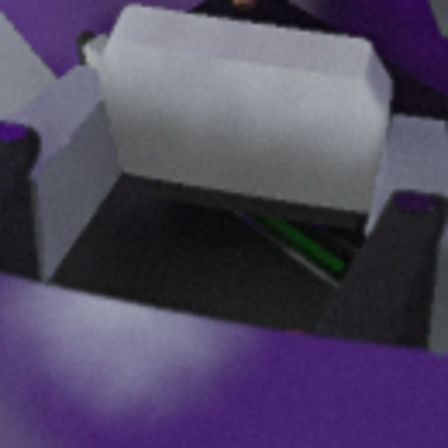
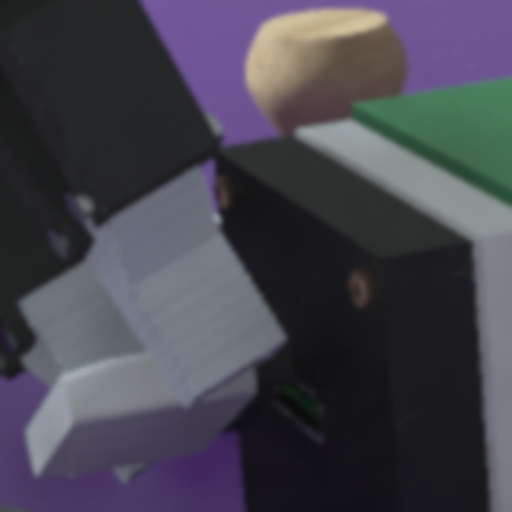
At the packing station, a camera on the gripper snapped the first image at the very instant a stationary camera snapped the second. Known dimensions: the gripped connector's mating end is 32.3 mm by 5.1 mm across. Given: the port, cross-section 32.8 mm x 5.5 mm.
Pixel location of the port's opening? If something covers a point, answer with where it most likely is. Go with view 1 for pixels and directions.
(274, 216)
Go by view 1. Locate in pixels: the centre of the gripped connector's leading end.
(254, 200)
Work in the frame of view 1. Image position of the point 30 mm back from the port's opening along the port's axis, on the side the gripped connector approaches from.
(259, 71)
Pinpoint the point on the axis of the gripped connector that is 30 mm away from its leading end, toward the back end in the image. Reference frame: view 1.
(240, 54)
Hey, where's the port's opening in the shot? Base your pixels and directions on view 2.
(279, 386)
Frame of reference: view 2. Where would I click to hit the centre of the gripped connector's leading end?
(267, 387)
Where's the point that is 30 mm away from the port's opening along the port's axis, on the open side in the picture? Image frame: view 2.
(79, 426)
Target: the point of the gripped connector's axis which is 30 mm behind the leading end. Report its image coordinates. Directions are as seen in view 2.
(63, 425)
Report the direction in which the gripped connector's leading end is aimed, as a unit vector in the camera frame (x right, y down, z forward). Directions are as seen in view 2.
[0.96, -0.14, 0.26]
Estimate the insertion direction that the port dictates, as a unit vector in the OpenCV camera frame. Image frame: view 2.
[0.95, -0.15, 0.28]
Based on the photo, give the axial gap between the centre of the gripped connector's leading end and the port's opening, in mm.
2.7 mm
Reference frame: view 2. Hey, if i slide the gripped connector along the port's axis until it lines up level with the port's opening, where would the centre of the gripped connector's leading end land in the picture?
(285, 383)
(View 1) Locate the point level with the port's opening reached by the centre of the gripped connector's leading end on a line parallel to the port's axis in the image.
(255, 212)
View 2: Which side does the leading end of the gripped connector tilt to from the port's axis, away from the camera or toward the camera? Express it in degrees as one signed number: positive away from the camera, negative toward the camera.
-1
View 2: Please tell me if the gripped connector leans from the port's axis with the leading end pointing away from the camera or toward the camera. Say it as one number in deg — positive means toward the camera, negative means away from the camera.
+1
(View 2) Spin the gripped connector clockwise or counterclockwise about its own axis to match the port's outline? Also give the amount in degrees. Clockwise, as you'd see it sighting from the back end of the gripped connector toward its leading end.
clockwise, 32°
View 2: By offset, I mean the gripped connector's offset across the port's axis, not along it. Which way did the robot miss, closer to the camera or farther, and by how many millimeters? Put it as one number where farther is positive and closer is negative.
-2.9 mm
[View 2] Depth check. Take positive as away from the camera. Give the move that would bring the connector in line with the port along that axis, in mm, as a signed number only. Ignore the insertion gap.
+2.9
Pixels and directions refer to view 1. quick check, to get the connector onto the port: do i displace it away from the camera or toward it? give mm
toward the camera, 1.1 mm
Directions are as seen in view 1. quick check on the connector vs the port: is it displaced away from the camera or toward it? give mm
away from the camera, 1.1 mm
